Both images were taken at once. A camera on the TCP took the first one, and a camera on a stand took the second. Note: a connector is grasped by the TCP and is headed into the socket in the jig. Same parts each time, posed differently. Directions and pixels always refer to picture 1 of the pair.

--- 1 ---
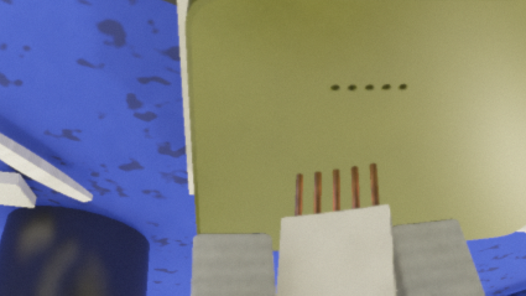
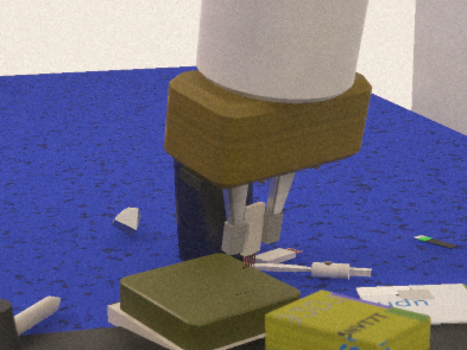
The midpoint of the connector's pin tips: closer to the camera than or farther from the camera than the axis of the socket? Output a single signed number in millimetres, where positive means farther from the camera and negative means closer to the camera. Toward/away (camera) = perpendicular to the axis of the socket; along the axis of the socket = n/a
3.1

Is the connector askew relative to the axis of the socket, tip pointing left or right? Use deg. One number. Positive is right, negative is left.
4.4

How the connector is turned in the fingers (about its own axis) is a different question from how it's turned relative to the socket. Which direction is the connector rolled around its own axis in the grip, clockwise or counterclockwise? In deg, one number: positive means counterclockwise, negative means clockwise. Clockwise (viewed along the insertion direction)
18.8

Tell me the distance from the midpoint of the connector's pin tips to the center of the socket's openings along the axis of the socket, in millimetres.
11.3 mm

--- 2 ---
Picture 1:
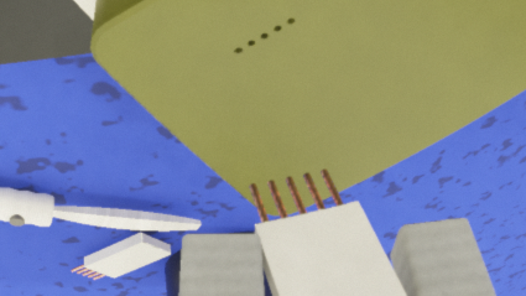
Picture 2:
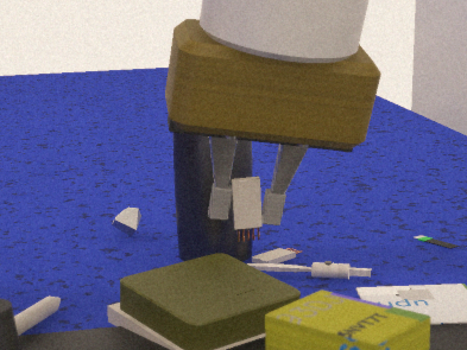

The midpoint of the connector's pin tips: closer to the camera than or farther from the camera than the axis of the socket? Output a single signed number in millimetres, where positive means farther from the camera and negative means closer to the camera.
3.5

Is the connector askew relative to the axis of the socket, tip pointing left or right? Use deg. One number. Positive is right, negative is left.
-6.8

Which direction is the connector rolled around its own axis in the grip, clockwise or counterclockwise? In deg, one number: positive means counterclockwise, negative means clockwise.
0.7

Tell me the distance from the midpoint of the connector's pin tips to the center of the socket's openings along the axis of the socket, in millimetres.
26.7 mm

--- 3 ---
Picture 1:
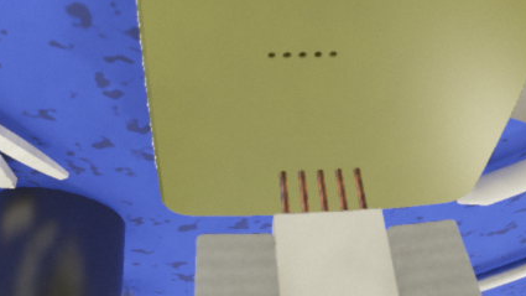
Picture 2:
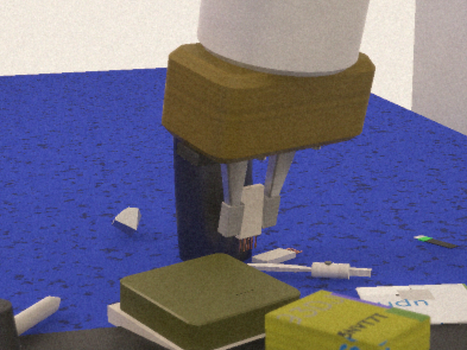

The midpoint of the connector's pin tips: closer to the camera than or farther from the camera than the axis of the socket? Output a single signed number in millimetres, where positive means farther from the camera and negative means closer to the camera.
0.0

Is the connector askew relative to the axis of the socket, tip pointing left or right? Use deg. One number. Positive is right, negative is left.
0.0

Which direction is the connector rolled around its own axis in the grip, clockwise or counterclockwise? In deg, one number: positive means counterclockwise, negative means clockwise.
0.0

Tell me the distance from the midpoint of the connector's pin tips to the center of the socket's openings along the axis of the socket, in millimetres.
23.2 mm

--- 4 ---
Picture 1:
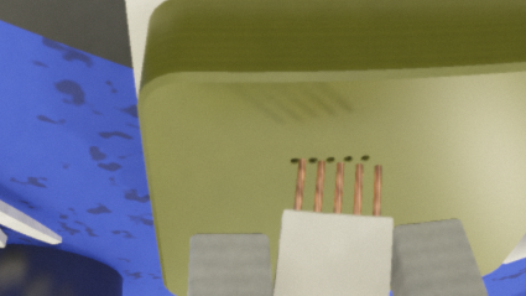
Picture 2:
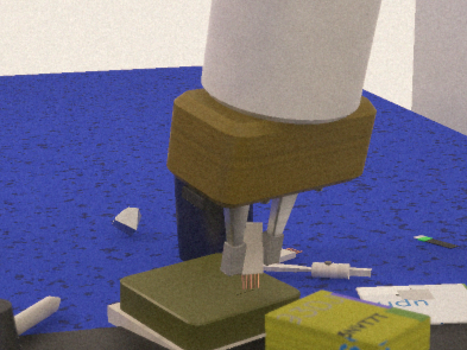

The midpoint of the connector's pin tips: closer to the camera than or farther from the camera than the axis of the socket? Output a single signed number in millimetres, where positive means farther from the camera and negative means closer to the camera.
-4.3

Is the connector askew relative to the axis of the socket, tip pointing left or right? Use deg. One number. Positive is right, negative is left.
12.0

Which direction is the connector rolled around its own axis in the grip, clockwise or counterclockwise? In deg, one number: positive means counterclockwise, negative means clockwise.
1.2

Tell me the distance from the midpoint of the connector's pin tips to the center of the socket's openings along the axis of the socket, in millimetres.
3.8 mm

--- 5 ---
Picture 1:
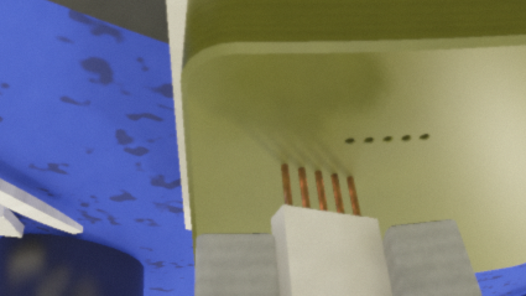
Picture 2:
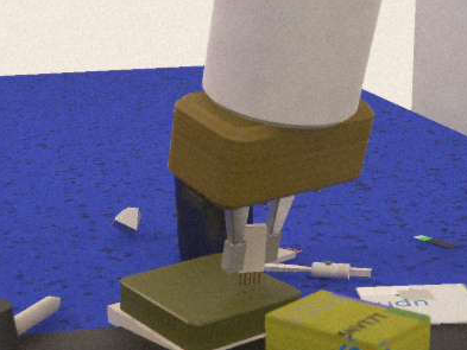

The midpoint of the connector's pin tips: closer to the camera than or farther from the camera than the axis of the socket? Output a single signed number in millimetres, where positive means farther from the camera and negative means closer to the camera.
4.3

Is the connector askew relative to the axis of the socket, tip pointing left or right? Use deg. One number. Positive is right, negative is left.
-1.9

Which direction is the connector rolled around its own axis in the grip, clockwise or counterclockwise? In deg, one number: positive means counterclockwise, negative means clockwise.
-21.5

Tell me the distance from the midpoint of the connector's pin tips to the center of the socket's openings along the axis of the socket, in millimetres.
0.2 mm

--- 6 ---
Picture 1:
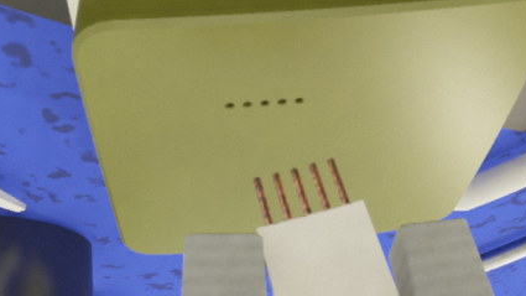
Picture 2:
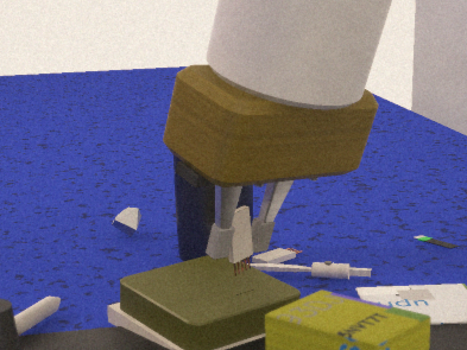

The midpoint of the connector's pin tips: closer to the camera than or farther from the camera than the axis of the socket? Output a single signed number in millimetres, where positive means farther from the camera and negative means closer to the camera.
0.4

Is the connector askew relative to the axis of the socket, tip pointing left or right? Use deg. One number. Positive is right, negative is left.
-6.1

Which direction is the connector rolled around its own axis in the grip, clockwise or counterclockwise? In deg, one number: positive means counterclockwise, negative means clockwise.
5.2

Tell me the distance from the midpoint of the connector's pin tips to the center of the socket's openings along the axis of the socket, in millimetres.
11.7 mm
